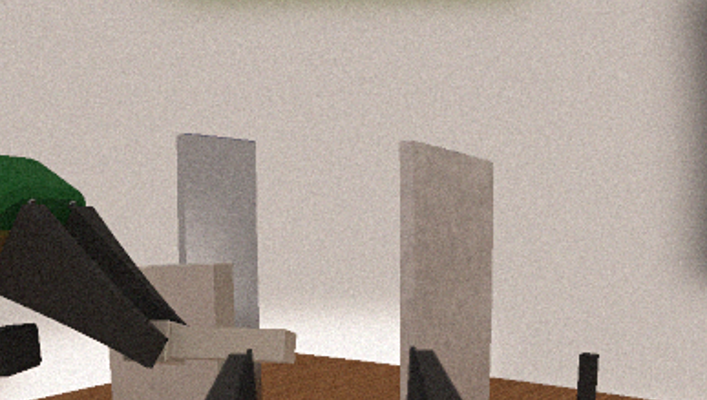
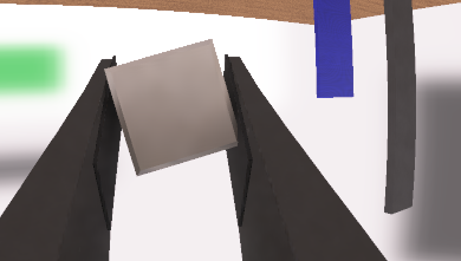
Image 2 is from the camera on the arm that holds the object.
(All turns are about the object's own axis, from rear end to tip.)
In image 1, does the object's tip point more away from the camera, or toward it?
Toward
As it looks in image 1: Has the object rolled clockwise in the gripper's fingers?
Yes
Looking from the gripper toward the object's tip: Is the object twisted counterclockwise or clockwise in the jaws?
Counterclockwise
